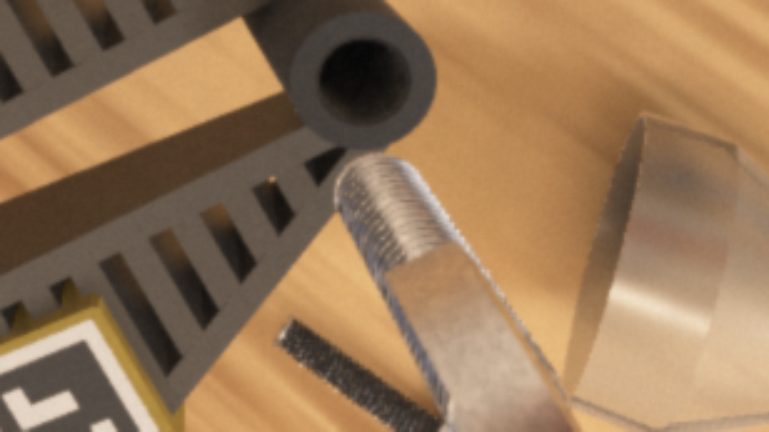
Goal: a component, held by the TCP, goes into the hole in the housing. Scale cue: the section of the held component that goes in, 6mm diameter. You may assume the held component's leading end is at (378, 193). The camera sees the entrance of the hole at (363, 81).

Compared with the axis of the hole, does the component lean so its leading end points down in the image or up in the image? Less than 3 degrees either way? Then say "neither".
neither
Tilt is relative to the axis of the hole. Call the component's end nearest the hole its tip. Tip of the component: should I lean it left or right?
Left.
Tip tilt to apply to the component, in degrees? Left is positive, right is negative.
+2°
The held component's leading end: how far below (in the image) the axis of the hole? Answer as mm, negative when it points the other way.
0.4
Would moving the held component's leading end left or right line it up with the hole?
Right
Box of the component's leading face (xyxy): [333, 152, 423, 234]
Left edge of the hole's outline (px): (320, 80)
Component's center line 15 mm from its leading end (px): (445, 305)
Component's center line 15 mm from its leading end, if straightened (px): (453, 309)
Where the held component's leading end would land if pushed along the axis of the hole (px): (307, 84)
